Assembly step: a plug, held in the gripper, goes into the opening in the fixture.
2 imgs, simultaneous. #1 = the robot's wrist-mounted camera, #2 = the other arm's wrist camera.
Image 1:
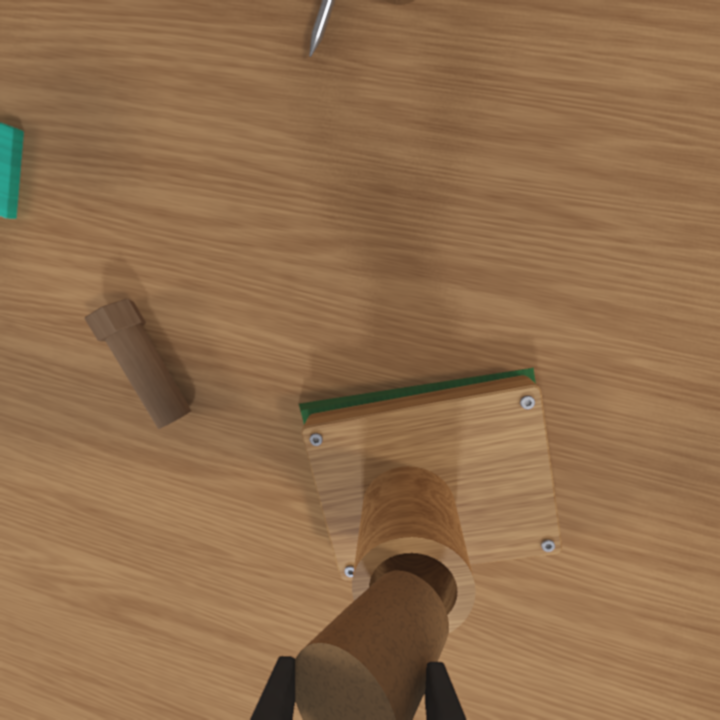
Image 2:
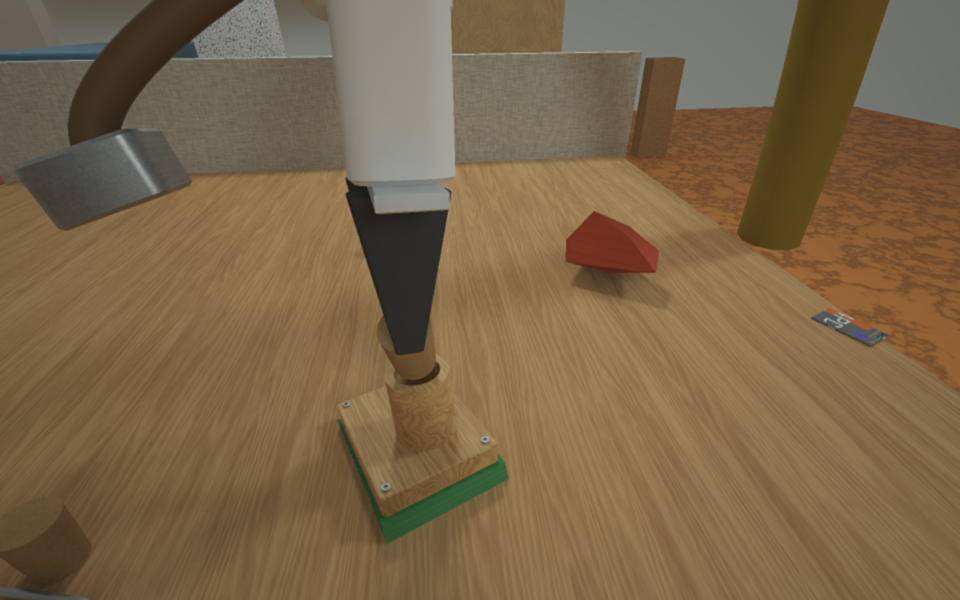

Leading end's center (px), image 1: x=409, y=612
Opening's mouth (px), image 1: x=412, y=590
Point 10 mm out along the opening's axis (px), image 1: x=414, y=619
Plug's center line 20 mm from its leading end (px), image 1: x=372, y=663
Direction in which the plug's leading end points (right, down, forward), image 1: [0.52, -0.09, 0.85]
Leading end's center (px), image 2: x=415, y=360
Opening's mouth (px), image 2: x=417, y=371
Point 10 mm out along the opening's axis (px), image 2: x=414, y=355
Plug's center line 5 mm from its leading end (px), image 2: x=413, y=356
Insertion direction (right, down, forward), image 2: [0.06, 0.89, 0.46]
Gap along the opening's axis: 8 mm
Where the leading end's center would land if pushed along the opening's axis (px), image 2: x=417, y=372
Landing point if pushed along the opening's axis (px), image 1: x=408, y=589
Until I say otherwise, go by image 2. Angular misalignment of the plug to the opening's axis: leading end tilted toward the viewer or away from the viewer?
Away
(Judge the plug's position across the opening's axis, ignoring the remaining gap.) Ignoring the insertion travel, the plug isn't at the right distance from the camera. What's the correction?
Move it farther from the camera.
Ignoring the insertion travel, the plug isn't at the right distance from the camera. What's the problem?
It's too close to the camera.
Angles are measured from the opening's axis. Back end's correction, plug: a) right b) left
a
